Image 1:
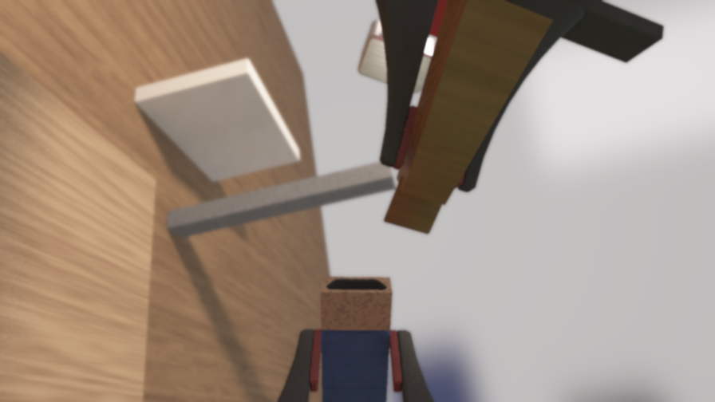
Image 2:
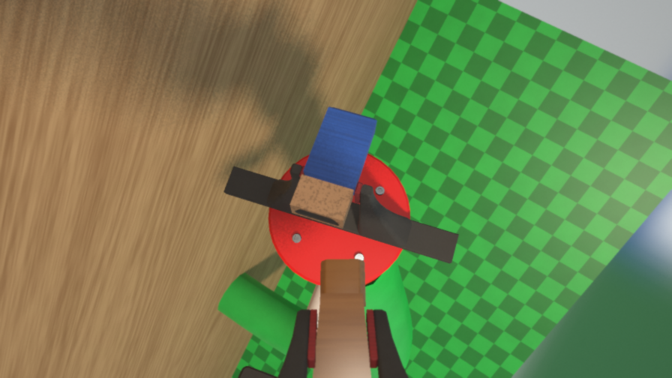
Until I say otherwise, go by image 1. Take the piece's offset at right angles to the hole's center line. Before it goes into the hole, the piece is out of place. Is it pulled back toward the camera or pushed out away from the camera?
Pushed out
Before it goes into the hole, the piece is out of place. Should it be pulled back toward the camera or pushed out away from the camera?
Pulled back
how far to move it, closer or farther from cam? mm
closer, 9.6 mm
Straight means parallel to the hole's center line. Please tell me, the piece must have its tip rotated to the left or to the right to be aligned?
To the right.
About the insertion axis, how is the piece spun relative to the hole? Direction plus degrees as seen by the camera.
CCW 3.7°
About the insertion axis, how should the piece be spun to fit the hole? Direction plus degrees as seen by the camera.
CW 3.7°
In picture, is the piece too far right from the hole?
Yes
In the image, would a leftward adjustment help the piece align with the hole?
Yes
